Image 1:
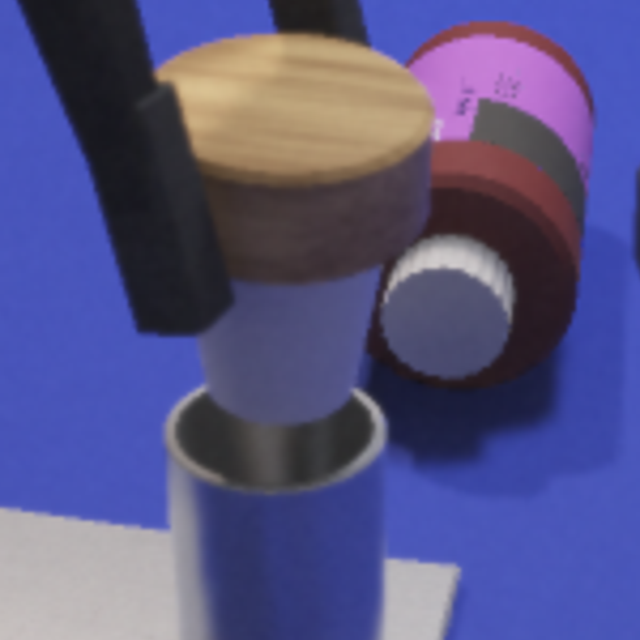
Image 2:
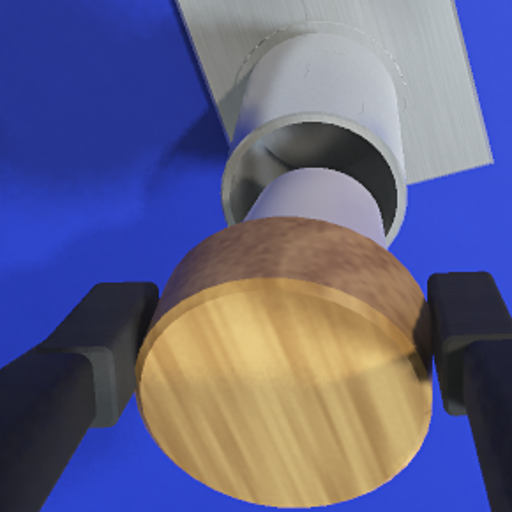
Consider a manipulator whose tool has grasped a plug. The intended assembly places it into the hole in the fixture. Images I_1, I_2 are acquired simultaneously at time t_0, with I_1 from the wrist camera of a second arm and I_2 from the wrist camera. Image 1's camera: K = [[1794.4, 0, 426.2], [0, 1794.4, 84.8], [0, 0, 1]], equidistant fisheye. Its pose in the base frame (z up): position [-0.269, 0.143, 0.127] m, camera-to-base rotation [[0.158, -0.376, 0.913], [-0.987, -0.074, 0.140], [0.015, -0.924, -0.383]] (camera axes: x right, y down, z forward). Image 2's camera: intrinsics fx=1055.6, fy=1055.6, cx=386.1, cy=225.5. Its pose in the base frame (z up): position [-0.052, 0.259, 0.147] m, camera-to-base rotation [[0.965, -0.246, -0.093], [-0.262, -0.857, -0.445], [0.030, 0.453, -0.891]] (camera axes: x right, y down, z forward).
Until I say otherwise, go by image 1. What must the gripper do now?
Swing the plug's back end 6 degrees away from the camera, pivoting on its tip. Move the plug 1 mm left. Then push it straight in.
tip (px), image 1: [279, 377]
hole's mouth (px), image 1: [274, 426]
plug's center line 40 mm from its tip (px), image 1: [284, 107]
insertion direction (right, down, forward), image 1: [-0.01, 0.92, 0.38]
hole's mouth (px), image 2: [314, 200]
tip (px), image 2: [317, 224]
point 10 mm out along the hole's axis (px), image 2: [311, 229]
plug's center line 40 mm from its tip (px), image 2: [282, 400]
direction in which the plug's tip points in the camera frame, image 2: [0.05, -0.52, 0.85]
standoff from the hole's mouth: 7 mm
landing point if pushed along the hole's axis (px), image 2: [319, 203]
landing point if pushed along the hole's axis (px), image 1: [281, 425]
